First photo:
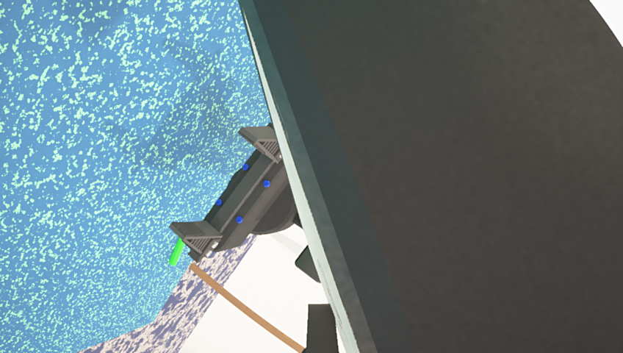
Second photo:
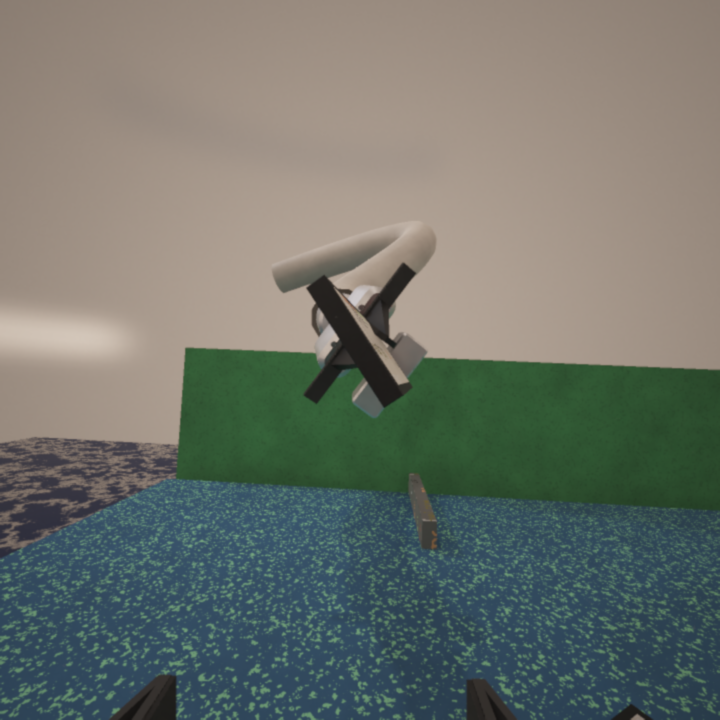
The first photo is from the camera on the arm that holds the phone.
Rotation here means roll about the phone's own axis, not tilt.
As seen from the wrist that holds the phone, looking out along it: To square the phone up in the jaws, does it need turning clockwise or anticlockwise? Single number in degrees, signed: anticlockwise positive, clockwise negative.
-18.6
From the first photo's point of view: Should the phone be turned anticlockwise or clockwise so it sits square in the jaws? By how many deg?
clockwise, 18.6°
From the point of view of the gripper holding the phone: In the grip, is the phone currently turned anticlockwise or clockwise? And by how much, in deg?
anticlockwise, 18.6°
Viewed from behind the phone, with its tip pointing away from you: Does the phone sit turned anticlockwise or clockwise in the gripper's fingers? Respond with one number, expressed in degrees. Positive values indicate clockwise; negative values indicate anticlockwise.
-18.6
